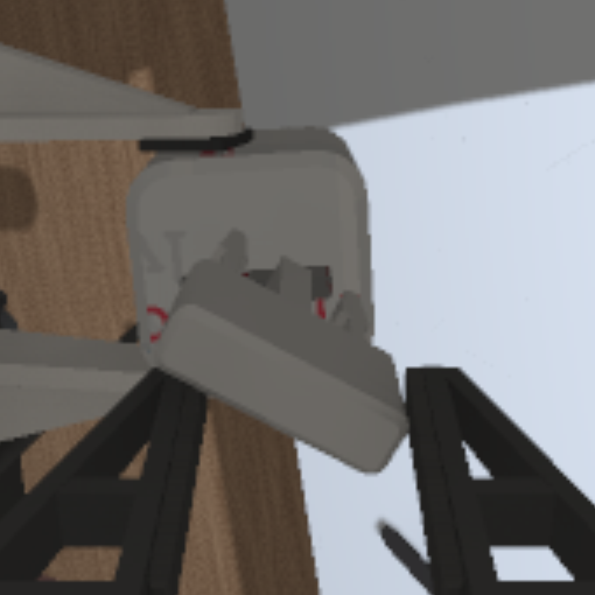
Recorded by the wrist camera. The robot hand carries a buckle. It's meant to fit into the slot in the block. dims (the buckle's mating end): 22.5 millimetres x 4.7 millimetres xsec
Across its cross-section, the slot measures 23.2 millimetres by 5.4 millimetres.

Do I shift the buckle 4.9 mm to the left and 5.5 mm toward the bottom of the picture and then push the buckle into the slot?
No. Turn the buckle 33° anticlockwise, as seen from its back end. Then make that move, and slide it straight in.
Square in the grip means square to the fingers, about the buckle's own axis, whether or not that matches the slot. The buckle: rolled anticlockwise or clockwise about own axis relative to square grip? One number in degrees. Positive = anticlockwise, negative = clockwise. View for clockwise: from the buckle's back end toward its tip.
-29
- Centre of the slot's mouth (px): [256, 287]
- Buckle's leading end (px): [289, 276]
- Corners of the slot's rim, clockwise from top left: [179, 275], [330, 264], [332, 298], [182, 309]
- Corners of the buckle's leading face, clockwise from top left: [232, 227], [360, 296], [343, 324], [216, 256]
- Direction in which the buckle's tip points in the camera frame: [0.00, -0.25, 0.97]
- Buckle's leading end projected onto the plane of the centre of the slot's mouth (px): [288, 252]
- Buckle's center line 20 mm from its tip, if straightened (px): [290, 320]
